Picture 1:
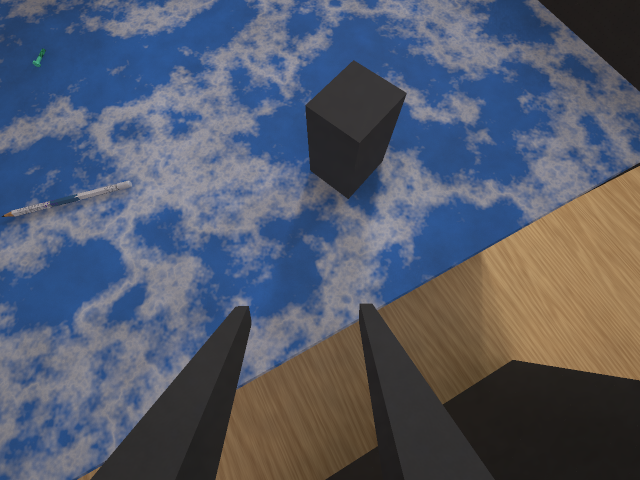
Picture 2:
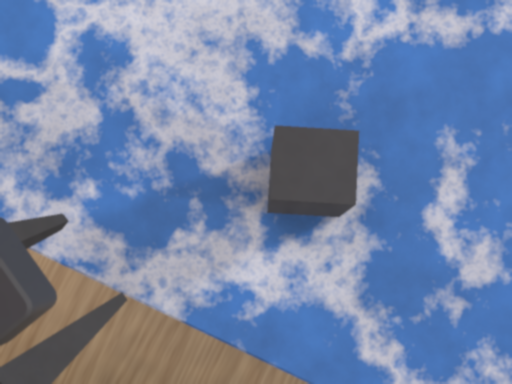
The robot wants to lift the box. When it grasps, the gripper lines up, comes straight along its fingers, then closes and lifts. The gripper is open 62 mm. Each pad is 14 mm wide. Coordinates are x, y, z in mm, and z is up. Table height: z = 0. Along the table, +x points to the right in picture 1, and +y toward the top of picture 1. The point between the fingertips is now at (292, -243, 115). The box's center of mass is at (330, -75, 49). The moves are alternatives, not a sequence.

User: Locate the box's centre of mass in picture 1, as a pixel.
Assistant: (350, 138)

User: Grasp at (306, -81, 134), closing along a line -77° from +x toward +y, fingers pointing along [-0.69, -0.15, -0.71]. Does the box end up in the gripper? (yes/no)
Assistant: no

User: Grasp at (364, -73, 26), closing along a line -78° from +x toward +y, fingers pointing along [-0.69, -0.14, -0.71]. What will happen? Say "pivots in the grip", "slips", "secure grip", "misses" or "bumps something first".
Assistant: slips

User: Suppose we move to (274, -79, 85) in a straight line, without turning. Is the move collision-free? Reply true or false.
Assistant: false

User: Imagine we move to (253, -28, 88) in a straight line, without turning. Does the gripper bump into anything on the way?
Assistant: Yes

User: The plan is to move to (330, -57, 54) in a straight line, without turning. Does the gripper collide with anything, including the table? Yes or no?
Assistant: Yes
